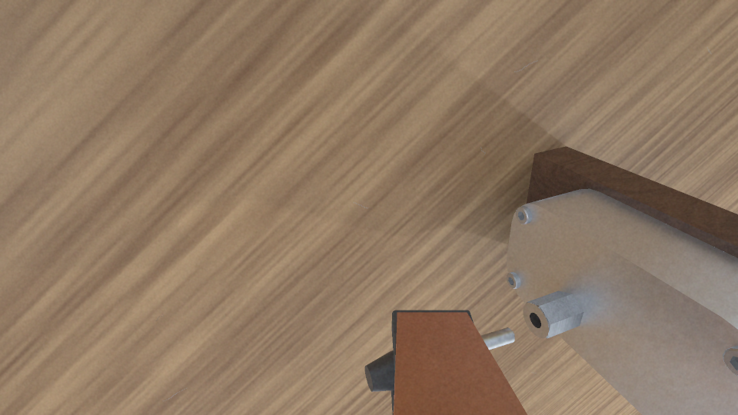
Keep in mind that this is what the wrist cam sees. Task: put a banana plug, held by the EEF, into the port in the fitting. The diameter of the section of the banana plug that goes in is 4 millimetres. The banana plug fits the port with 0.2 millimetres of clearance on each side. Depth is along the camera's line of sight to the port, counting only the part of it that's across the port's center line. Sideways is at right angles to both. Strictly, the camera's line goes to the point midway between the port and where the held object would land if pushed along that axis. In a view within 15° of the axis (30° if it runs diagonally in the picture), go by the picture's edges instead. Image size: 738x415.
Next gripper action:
Tilt the banana plug's tail end 3° down in the image and 3° away from the camera, pivoting on its tip. Shift the banana plug 1.2 mm up in the image. Then push it straight in.

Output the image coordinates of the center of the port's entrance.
(535, 320)

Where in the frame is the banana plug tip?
(511, 334)

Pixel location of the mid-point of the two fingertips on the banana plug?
(427, 341)

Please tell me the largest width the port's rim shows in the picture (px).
17 px

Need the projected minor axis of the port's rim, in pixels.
9 px

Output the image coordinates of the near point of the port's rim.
(539, 318)

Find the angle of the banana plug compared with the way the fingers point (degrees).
70°

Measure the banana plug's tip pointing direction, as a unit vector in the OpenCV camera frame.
[0.94, -0.16, 0.29]

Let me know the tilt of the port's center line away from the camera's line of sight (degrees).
57°

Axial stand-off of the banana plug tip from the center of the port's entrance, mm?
8.5 mm

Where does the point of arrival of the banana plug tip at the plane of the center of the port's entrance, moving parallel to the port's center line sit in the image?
(537, 324)

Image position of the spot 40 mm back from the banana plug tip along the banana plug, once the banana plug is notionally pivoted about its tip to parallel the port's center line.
(373, 386)
